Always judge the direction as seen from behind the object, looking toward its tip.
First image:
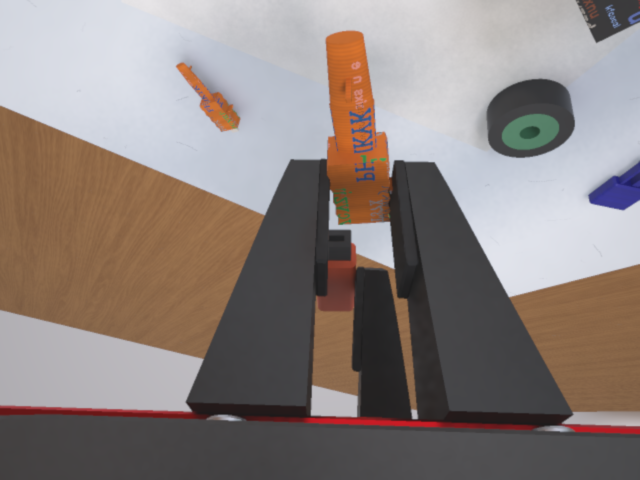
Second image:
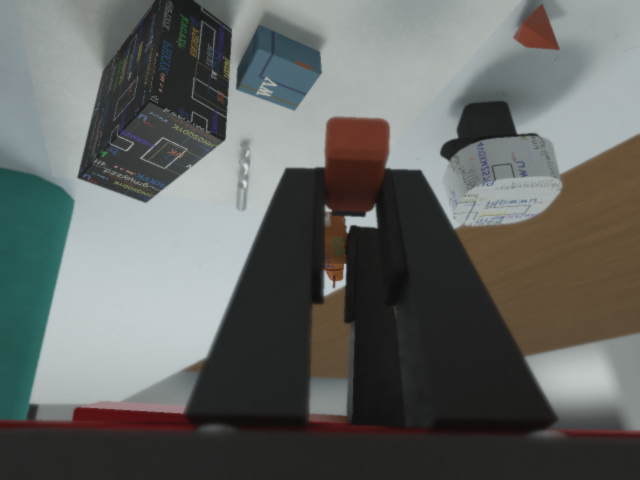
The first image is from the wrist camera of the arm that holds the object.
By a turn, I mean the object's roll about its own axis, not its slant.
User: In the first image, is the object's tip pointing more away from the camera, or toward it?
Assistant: Away
